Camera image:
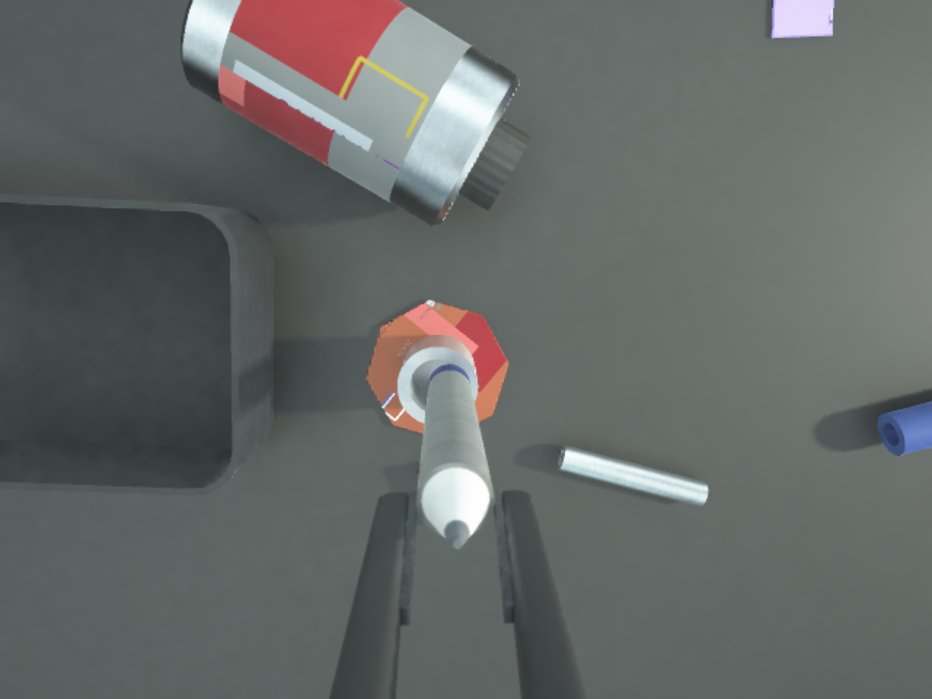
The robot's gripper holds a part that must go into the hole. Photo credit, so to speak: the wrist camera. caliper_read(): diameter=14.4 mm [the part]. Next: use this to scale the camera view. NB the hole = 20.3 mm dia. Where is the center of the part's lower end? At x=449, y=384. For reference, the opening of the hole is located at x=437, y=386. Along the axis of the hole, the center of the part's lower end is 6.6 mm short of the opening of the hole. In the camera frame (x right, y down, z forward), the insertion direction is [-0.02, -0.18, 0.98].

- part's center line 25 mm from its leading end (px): x=449, y=399
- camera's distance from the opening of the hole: 24.9 cm
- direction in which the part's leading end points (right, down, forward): [-0.03, -0.14, 0.99]
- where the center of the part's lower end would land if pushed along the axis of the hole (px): x=449, y=380
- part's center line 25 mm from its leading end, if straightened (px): x=449, y=401
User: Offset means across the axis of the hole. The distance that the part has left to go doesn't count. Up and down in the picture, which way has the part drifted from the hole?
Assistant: Up
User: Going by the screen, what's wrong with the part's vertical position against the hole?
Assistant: It's high
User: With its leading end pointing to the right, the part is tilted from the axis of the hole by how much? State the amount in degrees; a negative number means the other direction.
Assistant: 0
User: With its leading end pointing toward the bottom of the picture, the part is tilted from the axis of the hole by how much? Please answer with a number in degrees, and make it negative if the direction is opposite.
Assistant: 2
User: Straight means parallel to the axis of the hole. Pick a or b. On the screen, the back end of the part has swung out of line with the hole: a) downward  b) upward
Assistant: b
